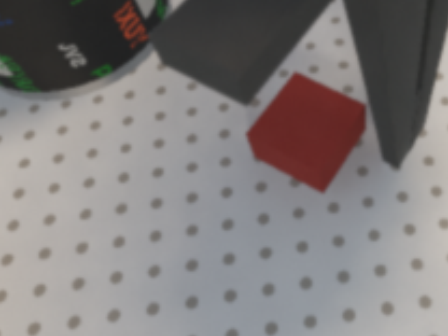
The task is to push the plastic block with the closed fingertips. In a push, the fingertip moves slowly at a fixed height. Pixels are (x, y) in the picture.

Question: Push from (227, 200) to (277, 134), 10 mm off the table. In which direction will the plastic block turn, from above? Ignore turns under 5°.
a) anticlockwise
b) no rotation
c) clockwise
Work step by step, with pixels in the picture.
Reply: In the picture, it goes mostly up.
The center of mass is at (308, 131). Projected to the push's height, it's at (308, 126).
The push's line passes left of the center of mass.
Pushing up, left of the center of mass, turns it clockwise.
Answer: c
